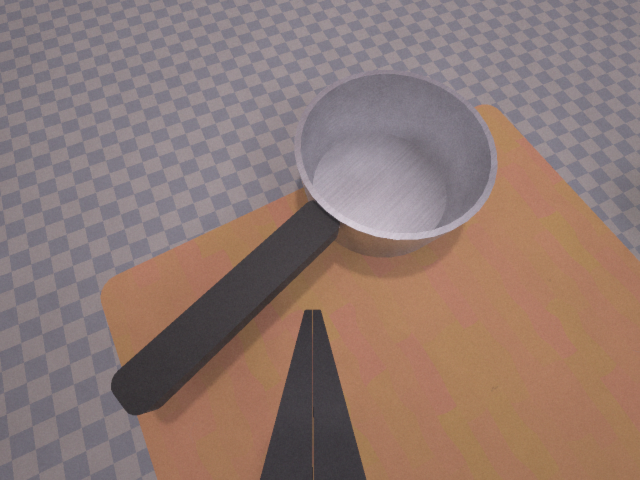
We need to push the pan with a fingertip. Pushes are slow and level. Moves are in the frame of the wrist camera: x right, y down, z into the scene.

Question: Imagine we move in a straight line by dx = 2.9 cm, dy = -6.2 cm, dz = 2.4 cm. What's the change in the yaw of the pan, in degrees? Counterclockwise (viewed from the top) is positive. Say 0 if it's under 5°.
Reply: 0
